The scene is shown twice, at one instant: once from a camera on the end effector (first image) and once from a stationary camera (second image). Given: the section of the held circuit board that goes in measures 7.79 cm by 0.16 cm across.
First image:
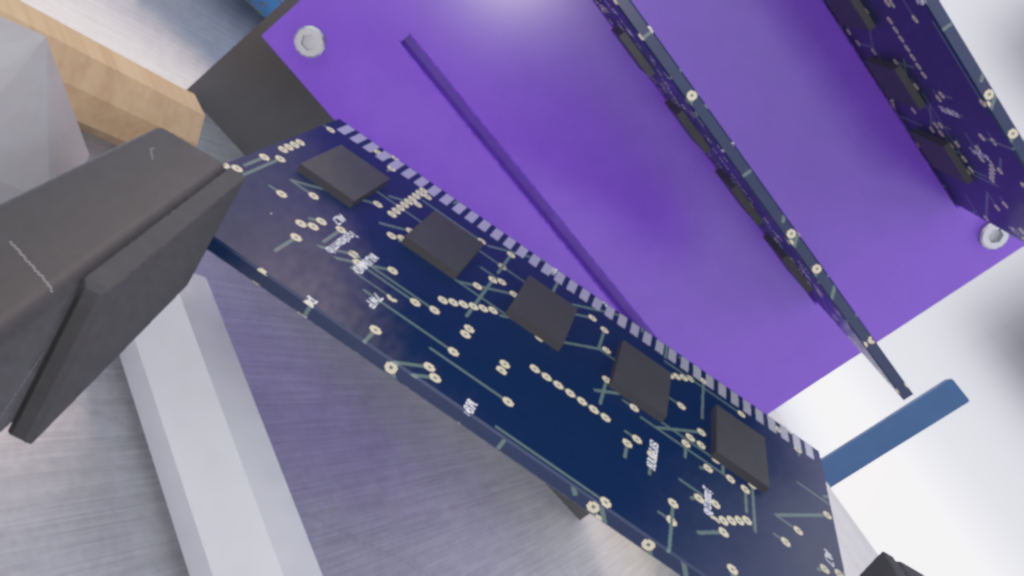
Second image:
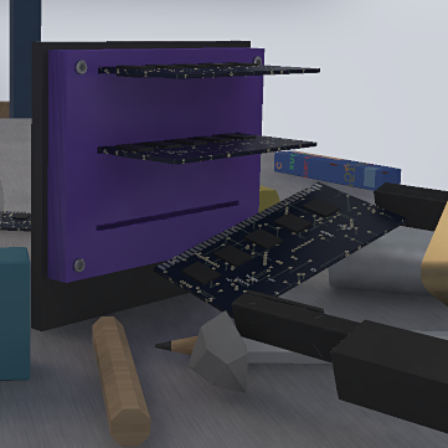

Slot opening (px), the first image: (557, 226)
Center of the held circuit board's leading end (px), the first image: (577, 289)
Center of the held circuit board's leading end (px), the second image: (239, 224)
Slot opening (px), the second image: (172, 214)
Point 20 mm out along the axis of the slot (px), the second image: (212, 222)
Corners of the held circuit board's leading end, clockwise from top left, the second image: (157, 265), (314, 183), (314, 187), (157, 269)
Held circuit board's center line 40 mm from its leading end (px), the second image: (320, 263)
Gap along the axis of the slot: 32.6 mm
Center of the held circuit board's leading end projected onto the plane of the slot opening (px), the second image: (172, 211)
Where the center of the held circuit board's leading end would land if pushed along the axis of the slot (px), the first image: (563, 221)

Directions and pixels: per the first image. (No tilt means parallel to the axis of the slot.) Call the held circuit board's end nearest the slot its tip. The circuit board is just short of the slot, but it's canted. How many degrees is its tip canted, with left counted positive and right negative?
-11.9°

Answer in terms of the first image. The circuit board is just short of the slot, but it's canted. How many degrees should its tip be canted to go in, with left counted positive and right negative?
+11.9°

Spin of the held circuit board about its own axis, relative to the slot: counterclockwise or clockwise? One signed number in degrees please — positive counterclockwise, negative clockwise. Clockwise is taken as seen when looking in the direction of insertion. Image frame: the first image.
18.7

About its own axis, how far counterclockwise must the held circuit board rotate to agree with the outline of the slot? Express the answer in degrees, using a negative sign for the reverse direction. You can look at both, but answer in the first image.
-18.7

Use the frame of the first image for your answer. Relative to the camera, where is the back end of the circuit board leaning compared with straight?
Toward the camera

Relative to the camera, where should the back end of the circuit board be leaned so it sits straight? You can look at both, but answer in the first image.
Away from the camera

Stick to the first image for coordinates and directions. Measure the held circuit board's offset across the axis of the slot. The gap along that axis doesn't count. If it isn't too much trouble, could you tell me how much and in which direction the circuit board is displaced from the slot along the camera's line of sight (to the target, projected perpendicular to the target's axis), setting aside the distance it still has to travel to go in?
0.7 mm toward the camera

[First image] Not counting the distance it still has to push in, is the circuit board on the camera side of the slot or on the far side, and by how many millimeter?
On the camera side, 0.7 mm.

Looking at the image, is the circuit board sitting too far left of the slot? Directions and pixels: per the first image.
No

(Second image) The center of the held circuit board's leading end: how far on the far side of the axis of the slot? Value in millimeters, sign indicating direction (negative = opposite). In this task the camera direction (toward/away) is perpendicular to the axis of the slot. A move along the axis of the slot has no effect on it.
-0.4
